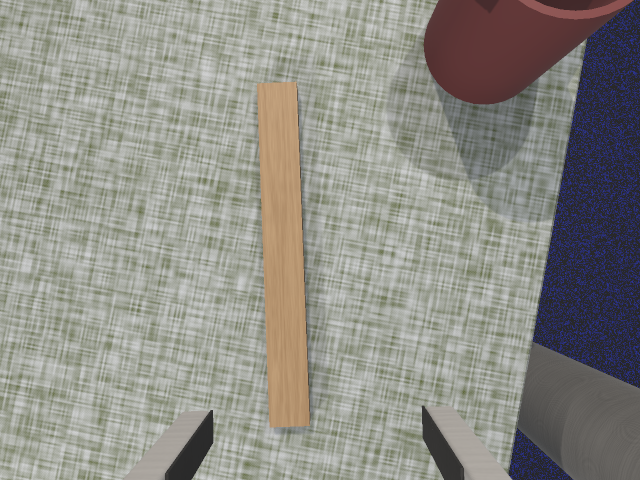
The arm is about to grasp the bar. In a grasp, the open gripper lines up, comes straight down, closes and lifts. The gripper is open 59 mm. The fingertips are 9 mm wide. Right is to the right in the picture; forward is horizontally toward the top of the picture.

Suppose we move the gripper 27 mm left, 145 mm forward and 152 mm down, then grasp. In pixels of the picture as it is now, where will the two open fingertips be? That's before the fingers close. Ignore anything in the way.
(232, 100) and (325, 98)

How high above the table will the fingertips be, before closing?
4 mm

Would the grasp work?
Yes
